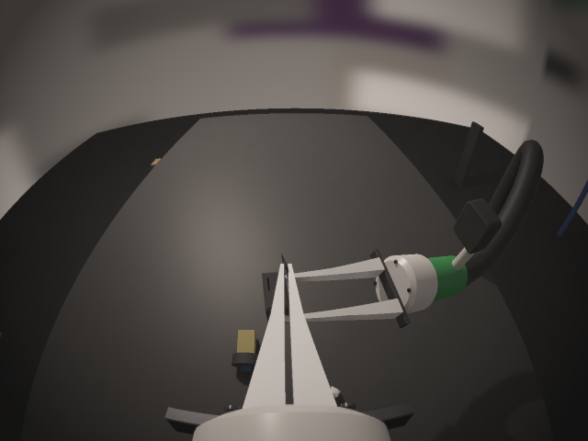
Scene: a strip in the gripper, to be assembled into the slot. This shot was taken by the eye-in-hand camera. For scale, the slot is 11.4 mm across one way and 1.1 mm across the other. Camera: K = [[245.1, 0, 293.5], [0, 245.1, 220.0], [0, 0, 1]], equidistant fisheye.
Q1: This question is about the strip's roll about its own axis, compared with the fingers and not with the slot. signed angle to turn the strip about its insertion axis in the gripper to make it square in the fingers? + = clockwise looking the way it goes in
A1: +24°

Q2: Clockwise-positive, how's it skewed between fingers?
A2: -24°

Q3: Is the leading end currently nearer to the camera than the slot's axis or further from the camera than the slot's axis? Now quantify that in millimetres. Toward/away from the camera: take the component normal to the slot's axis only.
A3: Further, 6.5 mm

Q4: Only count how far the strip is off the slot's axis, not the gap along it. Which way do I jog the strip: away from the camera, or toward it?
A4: toward

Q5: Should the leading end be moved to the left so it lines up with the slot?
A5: Yes

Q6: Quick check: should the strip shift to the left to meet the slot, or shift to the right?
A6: It should shift to the left.

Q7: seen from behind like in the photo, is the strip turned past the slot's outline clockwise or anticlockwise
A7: anticlockwise

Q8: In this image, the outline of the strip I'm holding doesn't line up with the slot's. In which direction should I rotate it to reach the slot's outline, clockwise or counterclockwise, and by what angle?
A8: Clockwise, 17°.

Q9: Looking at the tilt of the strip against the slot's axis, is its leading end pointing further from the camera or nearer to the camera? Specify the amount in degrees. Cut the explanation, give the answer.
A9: Further, 3°

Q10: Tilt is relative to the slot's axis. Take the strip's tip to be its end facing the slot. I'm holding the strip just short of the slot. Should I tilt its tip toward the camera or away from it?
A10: Toward the camera.

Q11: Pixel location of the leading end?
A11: [286, 275]

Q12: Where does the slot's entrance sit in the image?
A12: [268, 284]

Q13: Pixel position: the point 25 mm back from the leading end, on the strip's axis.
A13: [284, 260]

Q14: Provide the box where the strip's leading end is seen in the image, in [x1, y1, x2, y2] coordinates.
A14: [283, 270, 289, 281]

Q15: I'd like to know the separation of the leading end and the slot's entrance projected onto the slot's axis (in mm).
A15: 0.4 mm

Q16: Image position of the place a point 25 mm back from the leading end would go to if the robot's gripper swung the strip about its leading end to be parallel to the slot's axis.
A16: [286, 258]

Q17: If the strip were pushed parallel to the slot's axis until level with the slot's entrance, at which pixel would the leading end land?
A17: [286, 275]
